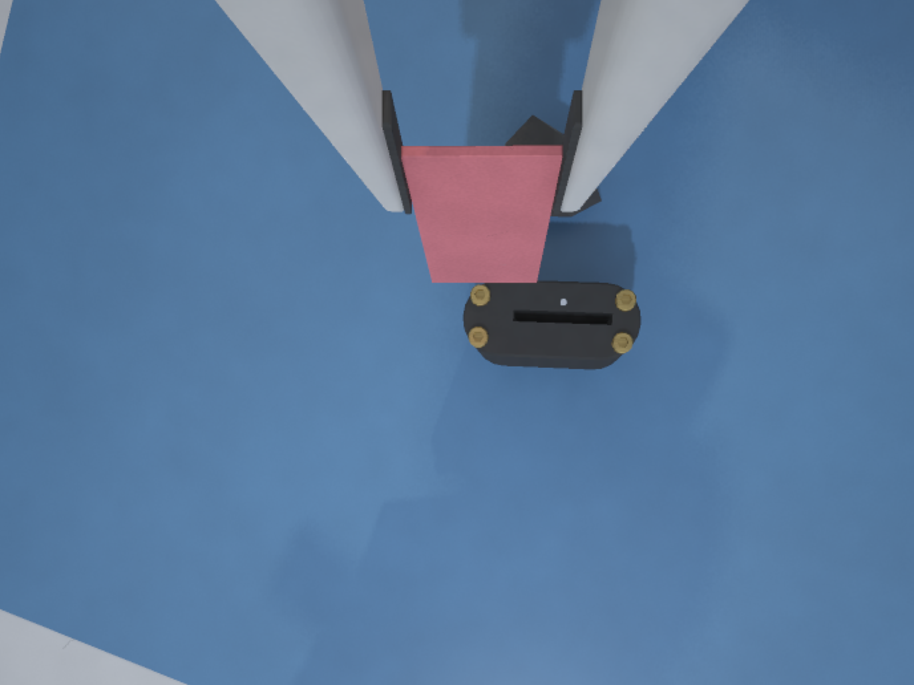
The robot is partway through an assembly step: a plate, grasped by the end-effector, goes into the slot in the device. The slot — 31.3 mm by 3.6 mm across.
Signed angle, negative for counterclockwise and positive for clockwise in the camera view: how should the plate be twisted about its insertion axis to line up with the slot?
3°
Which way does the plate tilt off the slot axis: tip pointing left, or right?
left
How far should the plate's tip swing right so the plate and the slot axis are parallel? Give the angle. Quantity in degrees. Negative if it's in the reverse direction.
5
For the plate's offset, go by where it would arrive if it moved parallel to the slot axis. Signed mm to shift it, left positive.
-23 mm
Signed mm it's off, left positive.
23 mm
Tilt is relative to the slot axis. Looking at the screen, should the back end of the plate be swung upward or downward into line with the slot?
downward
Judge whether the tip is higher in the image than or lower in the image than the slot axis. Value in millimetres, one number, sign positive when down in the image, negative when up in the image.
-7
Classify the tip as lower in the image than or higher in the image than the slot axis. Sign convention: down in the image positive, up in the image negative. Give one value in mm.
-7
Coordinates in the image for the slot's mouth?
x=562, y=317
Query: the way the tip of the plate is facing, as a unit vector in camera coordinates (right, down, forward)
[0.01, 0.01, 1.00]
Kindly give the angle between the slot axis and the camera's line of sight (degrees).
10°
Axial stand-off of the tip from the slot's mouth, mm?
Hard to tell when looking along the axis: roughly 6 to 29 mm. A look from the side would help.
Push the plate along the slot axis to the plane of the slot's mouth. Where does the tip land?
x=490, y=295
